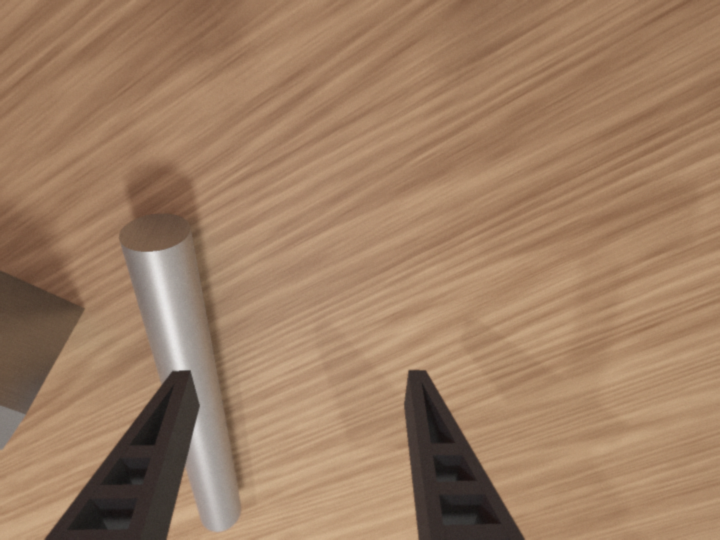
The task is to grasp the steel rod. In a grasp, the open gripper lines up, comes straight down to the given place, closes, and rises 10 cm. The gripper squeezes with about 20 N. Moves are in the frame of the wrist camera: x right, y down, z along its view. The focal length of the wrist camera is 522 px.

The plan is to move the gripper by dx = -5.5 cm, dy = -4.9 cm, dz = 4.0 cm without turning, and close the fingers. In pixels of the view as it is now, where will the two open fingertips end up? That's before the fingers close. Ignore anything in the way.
(72, 217) and (237, 219)

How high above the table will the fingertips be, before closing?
0.6 cm

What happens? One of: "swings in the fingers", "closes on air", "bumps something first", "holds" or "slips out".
swings in the fingers
